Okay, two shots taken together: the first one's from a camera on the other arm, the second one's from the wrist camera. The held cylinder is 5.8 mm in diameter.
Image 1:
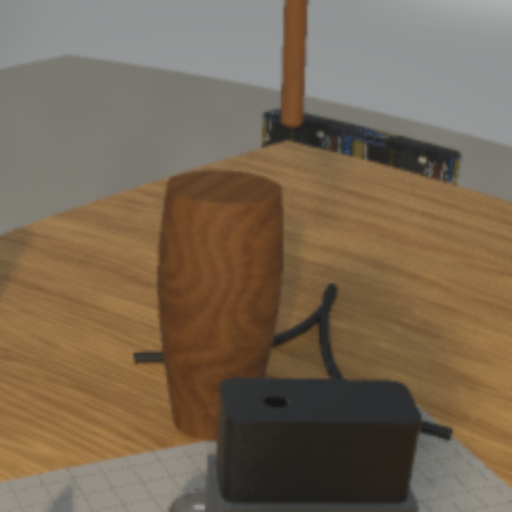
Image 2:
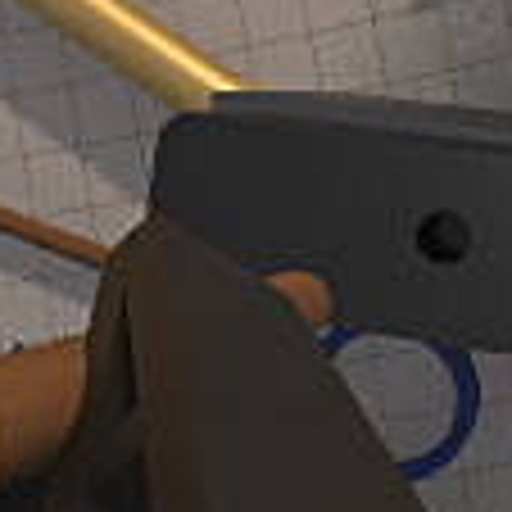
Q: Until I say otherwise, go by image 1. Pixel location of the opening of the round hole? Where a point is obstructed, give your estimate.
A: [275, 400]

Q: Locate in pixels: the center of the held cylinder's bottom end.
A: [291, 124]

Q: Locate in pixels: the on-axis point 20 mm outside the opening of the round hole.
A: [281, 340]

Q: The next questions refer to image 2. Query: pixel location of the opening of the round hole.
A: [442, 238]

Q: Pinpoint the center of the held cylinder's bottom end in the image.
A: [298, 304]

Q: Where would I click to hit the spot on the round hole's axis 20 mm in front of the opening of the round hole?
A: [415, 253]

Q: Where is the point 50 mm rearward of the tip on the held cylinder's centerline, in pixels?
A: [94, 385]

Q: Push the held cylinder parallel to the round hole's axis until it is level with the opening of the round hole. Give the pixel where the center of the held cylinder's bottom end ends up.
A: [460, 221]

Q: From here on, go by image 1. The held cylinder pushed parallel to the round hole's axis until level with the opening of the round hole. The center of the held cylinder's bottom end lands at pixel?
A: [269, 405]

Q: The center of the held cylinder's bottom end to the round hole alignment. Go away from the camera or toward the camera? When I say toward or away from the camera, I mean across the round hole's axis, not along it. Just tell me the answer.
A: away

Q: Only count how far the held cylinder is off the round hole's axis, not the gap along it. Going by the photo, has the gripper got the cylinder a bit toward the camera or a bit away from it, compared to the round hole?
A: A bit toward the camera, 3 mm.

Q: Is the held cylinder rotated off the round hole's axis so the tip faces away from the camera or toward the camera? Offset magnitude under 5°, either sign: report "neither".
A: neither

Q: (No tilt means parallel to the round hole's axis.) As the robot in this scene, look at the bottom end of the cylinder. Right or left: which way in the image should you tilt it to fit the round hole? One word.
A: left
